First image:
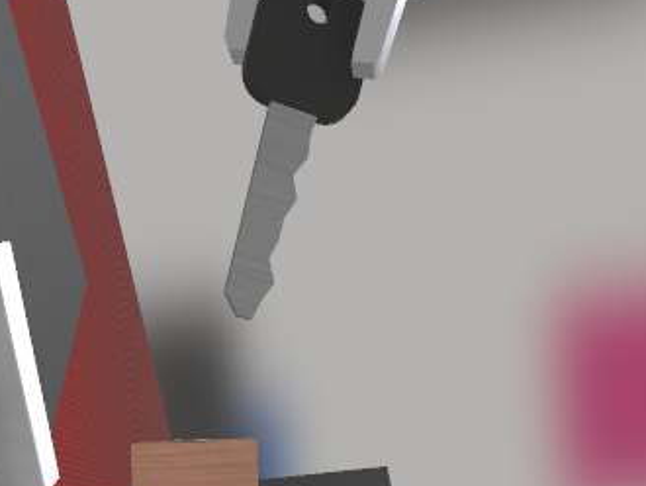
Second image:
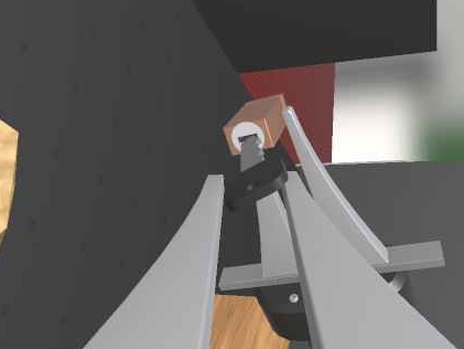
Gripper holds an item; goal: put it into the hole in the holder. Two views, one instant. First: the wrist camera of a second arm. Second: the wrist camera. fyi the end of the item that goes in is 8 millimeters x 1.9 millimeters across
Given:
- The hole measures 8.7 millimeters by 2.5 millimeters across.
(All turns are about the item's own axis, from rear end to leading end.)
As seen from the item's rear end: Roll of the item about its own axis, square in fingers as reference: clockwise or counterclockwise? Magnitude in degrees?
counterclockwise, 26°
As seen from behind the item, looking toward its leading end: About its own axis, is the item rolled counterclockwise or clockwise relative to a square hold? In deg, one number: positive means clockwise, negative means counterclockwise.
-26
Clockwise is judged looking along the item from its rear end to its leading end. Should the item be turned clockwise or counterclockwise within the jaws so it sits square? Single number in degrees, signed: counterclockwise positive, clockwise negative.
-26
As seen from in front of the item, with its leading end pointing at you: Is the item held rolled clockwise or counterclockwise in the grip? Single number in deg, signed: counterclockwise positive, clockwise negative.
-26
